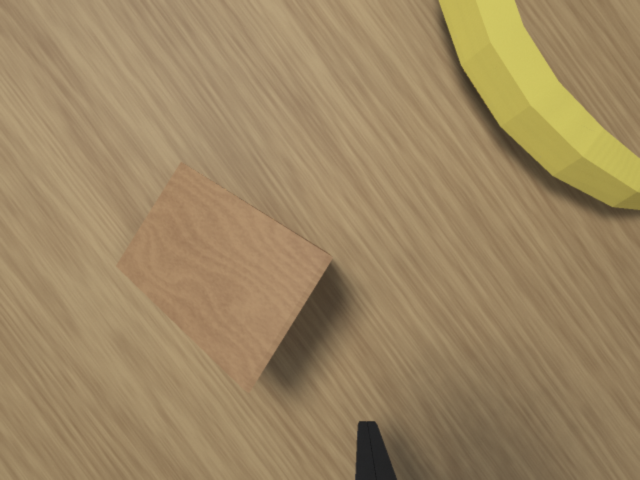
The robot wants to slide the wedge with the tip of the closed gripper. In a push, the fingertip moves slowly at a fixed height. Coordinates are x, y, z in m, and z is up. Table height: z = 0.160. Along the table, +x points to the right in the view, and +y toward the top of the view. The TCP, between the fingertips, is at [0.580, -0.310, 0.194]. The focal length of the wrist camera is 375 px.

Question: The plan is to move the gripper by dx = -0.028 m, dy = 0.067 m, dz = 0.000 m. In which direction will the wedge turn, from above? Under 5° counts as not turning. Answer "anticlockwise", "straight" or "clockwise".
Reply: anticlockwise
